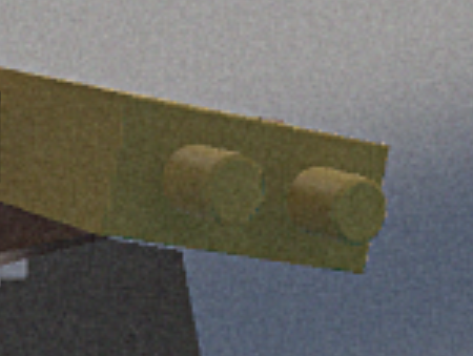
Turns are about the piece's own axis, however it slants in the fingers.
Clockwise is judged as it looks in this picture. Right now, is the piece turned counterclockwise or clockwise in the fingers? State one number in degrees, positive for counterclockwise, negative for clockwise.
-4.9
